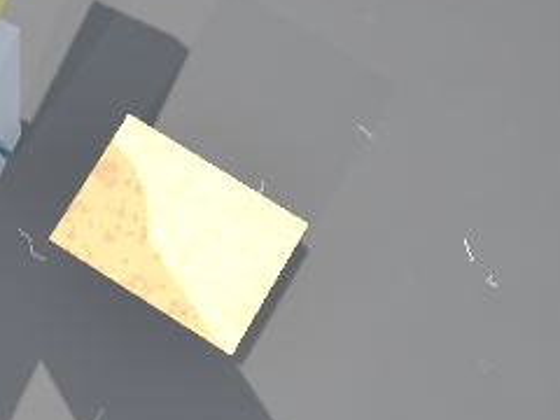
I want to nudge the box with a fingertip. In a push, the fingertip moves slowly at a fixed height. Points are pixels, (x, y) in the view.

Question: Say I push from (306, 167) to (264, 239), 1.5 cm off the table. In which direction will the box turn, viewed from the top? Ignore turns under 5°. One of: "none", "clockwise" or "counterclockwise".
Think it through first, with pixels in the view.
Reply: In the view, it goes mostly down.
The center of mass is at (179, 235).
The push's line passes right of the center of mass.
Pushing down, right of the center of mass, turns it clockwise.
Answer: clockwise
